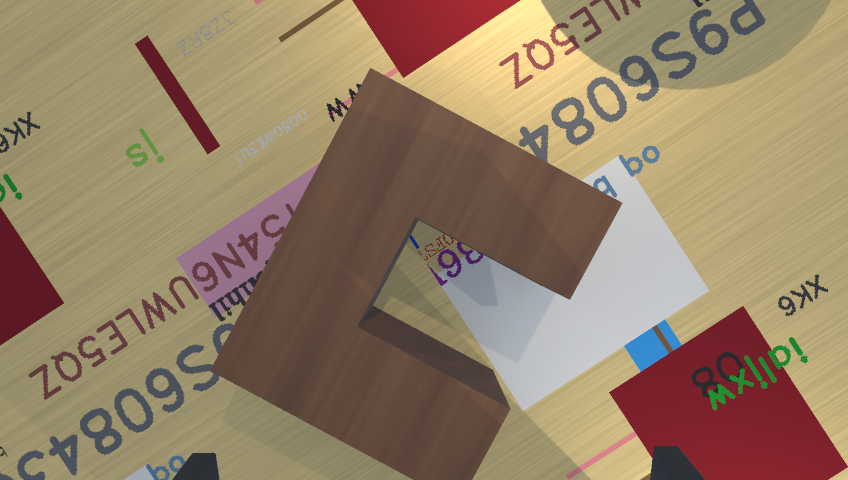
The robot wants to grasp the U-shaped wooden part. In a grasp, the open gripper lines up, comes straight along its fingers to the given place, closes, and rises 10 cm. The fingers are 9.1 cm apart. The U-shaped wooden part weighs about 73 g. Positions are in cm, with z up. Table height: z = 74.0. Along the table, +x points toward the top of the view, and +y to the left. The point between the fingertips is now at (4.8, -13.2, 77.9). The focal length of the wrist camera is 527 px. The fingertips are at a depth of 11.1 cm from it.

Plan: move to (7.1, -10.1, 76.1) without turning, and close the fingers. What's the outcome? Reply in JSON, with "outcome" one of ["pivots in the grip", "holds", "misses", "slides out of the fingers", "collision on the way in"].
{"outcome": "holds"}
